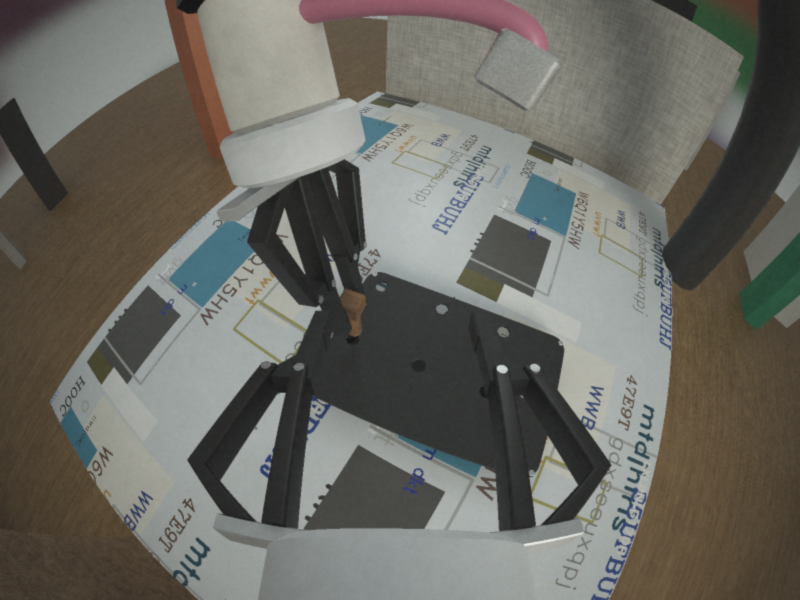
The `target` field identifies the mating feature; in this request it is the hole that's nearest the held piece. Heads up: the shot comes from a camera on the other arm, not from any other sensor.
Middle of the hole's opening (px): (352, 338)
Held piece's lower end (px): (354, 330)
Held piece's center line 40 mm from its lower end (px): (350, 302)
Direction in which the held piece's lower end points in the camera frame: [-0.04, 0.55, 0.83]
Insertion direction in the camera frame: [-0.04, 0.54, 0.84]
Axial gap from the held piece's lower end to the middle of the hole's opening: 11 mm
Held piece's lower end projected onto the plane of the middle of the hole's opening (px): (355, 336)

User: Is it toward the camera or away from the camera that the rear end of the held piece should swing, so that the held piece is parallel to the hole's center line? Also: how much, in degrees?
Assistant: Toward, 1°
